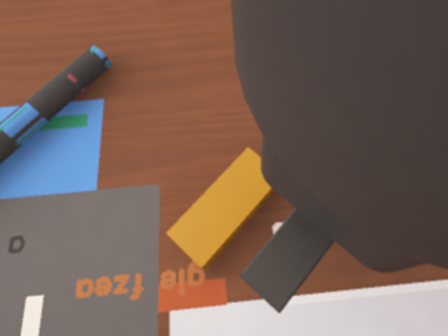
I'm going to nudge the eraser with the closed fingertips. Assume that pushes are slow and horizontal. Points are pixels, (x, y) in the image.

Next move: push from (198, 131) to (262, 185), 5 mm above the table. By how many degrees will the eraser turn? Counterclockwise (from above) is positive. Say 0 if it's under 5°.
-35
